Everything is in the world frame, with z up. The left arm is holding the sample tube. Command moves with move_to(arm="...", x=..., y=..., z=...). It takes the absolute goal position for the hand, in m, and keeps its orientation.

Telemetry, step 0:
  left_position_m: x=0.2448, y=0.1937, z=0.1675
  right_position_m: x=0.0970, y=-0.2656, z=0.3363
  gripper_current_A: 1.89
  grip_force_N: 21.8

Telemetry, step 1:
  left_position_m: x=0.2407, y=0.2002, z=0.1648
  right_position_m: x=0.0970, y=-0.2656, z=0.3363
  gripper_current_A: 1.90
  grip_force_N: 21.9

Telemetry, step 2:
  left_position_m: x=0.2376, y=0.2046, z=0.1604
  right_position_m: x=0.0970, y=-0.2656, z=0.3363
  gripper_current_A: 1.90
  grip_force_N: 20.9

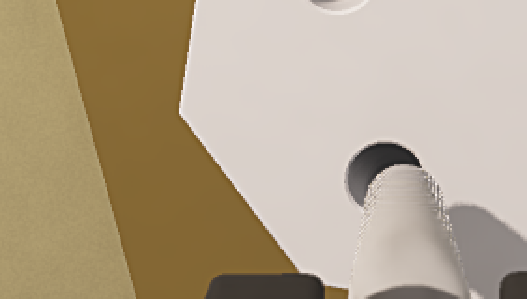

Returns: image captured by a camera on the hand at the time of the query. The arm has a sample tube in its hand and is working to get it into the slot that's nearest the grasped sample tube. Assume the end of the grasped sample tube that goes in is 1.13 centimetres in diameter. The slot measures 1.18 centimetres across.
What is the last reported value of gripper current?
1.90 A

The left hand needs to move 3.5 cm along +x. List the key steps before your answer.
Now at x=0.2376, y=0.2046, z=0.1604
Move by x=0.0350, y=0.0000, z=0.0000
x: 0.2376 + 0.0350 = 0.2726
y: 0.2046 + 0.0000 = 0.2046
z: 0.1604 + 0.0000 = 0.1604
Answer: move_to(arm="left", x=0.2726, y=0.2046, z=0.1604)
